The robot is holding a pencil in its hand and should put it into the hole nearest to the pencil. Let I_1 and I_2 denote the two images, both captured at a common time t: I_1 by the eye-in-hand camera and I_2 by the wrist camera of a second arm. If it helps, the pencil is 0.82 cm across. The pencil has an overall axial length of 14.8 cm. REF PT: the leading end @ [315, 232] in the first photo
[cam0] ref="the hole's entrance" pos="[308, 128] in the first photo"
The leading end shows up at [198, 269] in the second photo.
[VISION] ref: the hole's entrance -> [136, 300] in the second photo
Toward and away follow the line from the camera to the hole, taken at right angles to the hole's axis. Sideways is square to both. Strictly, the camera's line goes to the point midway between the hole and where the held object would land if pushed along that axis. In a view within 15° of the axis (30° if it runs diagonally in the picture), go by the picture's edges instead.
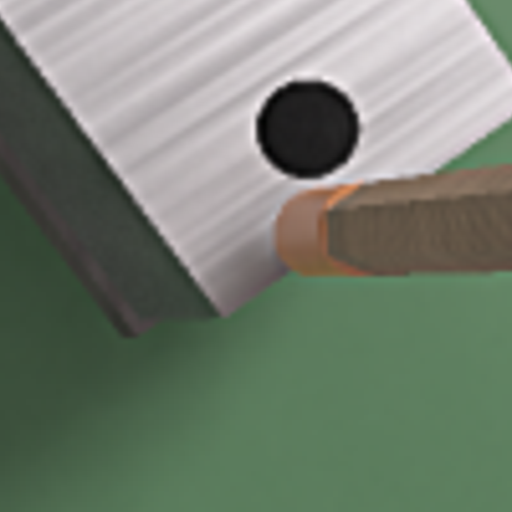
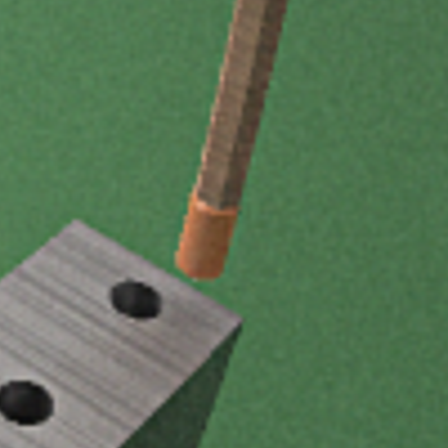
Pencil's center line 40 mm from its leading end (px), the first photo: [473, 220]

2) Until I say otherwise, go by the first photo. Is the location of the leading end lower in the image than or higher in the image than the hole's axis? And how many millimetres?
Lower, 10.0 mm

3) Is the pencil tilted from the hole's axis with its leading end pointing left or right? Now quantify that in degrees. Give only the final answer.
Left, 4°
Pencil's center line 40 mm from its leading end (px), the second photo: [249, 59]

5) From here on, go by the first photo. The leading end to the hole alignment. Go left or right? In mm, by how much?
Right, 0.3 mm

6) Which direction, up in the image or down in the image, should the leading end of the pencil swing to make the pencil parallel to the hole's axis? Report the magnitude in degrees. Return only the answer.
Down, 1°
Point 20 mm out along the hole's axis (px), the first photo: [362, 112]
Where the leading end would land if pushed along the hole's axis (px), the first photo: [300, 235]
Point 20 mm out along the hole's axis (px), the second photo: [161, 207]
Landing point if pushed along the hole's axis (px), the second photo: [190, 296]
